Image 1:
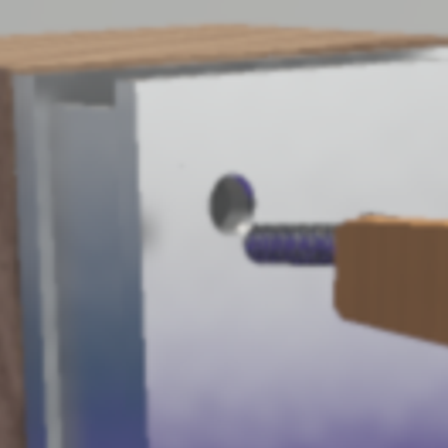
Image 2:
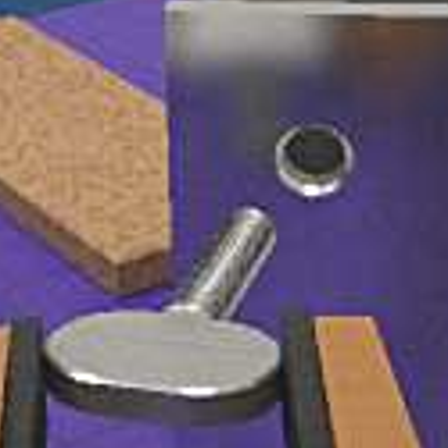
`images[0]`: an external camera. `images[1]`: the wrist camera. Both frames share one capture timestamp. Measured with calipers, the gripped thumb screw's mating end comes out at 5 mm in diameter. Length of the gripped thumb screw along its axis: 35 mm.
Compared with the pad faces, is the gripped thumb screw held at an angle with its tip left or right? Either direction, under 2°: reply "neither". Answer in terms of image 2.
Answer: Right
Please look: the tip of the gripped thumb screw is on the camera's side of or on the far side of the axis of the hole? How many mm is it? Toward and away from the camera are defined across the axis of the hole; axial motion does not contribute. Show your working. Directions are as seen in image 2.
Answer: Image 2: tip at (250, 232), hole at (313, 160)
Image 1: tip at (259, 243), hole at (232, 204)
Let g be the gap along the axis, d the offset away from image 2's camera, and s the offset to the right in image 2
s ≈ -4.6 mm
In image 2 it looks 7.4 mm out along the axis: 0.41 g + 0.91 d + 0.03 s = 7.4
In image 1 it looks 3.2 mm out along the axis: 0.71 g - 0.01 d + 0.7 s = 3.2
Solving: g = 9.1 mm, d = 4.2 mm
Answer: 4.2 mm to the far side
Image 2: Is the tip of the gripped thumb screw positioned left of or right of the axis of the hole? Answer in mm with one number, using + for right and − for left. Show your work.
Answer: Tip at (250, 232), hole at (313, 160)
Gap along the axis ≈ 9.1 mm
Pushed straight in, it lands at (258, 190)
Its miss has a component of 49.2 px left
Scale that way ≈ 10.7 px/mm
Offset = 49.2 / 10.7 = 4.6 mm
Answer: -4.6
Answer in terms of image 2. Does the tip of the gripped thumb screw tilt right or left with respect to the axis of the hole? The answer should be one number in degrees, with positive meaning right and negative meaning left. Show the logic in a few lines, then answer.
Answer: Tip at (250, 232)
30 mm back along its center line: (157, 374)
If it were straight, that would be at (216, 404)
The difference has a component of 63.7 px left
At about 13.09 px/mm, that's 63.7 / 13.09 = 4.9 mm
Its back end leans asin(4.9 / 30) = 9° that way, so its tip points right
Answer: 9
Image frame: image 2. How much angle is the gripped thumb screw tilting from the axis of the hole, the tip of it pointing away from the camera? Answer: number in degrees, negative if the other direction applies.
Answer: 3
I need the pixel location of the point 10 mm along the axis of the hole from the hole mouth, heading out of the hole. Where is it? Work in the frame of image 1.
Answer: (298, 210)
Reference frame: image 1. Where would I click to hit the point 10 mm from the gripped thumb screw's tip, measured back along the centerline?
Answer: (316, 244)
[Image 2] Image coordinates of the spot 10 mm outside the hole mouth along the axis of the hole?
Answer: (307, 205)
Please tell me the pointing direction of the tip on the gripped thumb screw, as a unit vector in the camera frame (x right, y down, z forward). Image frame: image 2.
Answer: [0.32, -0.27, 0.91]
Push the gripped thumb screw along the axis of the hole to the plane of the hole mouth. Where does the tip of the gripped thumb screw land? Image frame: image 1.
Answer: (199, 238)
